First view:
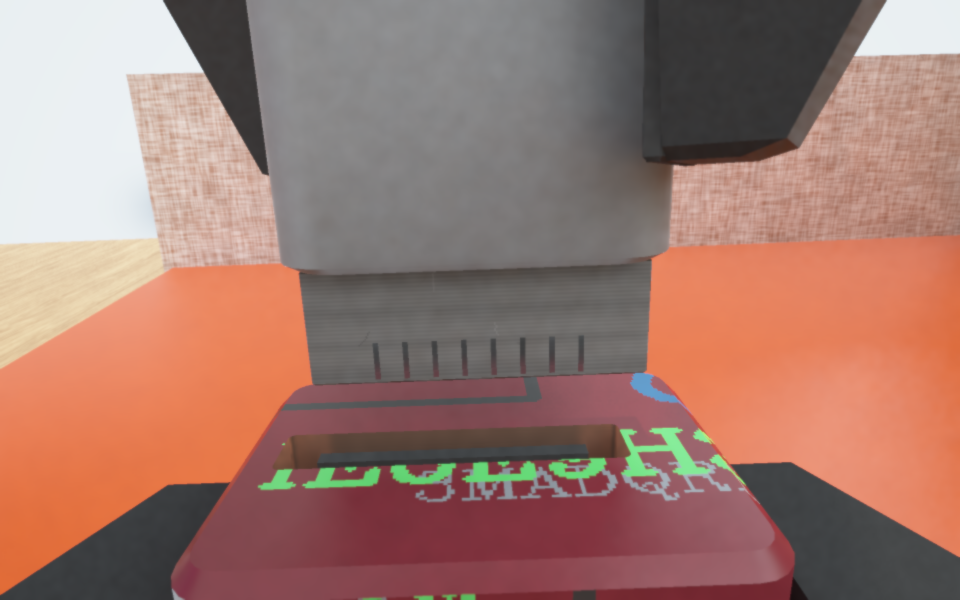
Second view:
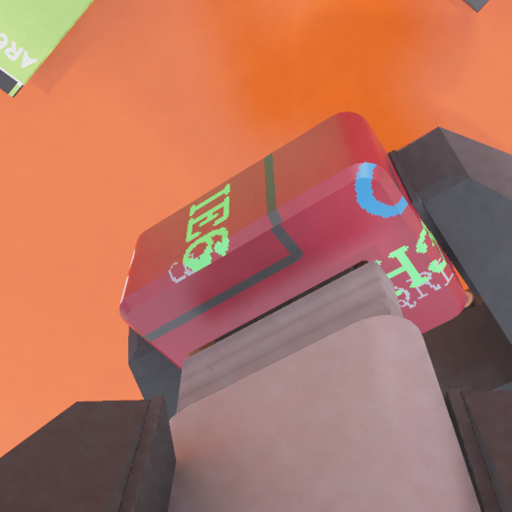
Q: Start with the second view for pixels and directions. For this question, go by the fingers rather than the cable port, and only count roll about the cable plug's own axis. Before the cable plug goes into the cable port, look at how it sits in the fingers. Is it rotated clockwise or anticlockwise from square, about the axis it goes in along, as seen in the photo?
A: It's rotated anticlockwise from square.

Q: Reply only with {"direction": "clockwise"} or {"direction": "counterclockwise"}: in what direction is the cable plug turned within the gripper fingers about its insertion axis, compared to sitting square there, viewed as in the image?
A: {"direction": "counterclockwise"}

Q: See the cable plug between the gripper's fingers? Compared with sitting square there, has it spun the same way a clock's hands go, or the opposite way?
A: It has spun the opposite way to a clock's hands, by 31.4°.

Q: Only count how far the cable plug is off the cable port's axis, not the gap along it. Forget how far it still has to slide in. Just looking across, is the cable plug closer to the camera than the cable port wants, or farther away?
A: closer
